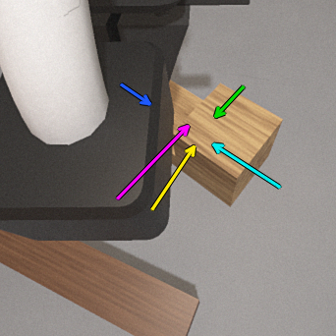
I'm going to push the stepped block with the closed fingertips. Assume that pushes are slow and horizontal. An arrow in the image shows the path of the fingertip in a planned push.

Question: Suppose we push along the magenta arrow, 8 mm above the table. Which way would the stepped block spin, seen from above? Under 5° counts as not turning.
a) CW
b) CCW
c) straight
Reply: a
